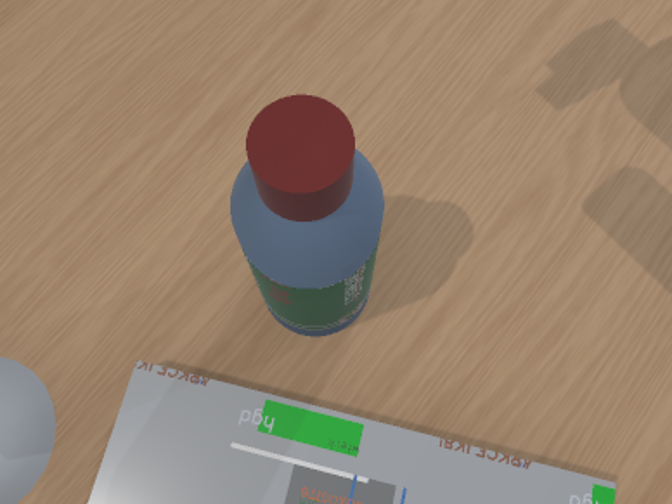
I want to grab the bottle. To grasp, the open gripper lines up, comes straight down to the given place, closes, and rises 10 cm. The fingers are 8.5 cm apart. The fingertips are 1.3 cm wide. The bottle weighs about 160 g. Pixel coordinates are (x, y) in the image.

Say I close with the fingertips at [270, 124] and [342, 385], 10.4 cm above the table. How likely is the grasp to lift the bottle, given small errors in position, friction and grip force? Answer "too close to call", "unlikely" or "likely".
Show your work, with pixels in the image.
Way in: clear.
The fingers overlap it by 4.0 cm from their tips.
Width at the pads: 4.6 cm
Once gripped, the pads press on it about 15° from head-on.
Weight: about 160 g
Center of mass: [311, 240], 0.5 cm horizontally from the middle of where it's gripped
The pads can hold that.
Answer: likely
